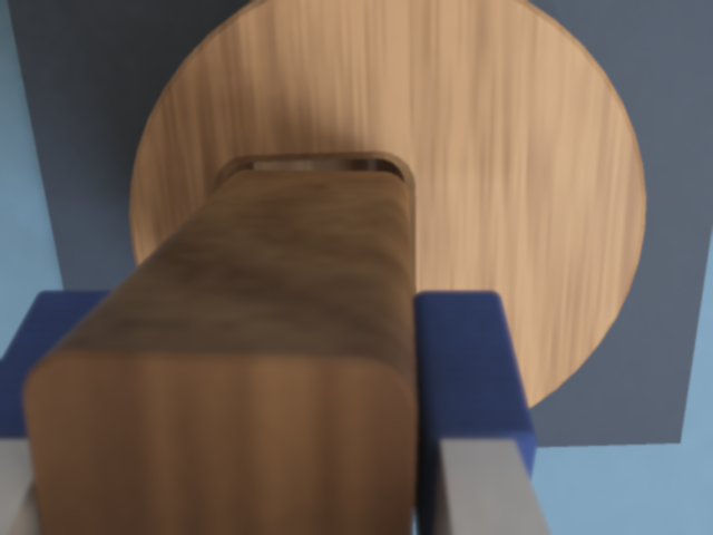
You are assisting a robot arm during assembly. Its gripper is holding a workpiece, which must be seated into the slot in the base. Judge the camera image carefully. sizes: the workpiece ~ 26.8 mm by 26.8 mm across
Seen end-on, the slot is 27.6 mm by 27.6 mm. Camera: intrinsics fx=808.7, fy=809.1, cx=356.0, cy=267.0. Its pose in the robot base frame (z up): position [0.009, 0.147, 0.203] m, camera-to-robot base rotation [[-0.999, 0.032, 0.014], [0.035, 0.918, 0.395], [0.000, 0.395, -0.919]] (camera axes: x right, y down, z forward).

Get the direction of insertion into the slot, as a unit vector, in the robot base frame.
[0.00, 0.00, -1.00]
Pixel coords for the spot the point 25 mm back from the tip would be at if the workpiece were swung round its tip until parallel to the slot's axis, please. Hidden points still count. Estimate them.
[307, 340]
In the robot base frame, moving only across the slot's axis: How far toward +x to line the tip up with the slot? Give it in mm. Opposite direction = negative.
0.2
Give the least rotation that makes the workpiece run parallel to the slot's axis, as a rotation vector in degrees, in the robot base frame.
[-6, -3, 0]
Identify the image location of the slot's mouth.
[317, 249]
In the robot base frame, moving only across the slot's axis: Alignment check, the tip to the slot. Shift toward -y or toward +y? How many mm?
1.0 mm +y
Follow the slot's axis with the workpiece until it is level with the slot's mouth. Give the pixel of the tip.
[318, 243]
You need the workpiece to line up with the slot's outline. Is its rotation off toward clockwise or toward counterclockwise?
It's off toward clockwise.
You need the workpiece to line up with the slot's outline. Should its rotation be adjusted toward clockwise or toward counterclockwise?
It should be adjusted toward counterclockwise.
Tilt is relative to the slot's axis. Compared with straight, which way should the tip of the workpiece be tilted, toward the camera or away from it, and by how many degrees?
Toward the camera, 5°
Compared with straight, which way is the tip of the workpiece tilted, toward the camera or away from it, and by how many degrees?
Away from the camera, 5°
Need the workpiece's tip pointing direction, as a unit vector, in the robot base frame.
[-0.05, 0.10, -0.99]
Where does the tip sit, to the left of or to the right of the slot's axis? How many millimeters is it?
0.1 mm right
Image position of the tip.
[316, 259]
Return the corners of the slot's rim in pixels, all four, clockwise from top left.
[220, 166], [405, 160], [407, 325], [237, 330]
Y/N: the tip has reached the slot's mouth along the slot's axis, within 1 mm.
No
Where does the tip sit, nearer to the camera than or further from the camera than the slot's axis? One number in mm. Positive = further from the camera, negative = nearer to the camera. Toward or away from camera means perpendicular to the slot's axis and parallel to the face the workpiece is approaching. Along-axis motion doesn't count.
-1.0
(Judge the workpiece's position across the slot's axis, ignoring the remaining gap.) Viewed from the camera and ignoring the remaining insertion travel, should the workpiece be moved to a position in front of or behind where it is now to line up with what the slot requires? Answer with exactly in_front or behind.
behind
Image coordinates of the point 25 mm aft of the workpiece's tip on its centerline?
[295, 321]
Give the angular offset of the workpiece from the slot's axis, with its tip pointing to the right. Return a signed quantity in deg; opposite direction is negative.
4
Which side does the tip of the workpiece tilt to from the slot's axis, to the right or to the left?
Right
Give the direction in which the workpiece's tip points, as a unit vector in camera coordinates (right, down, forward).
[0.05, -0.30, 0.95]
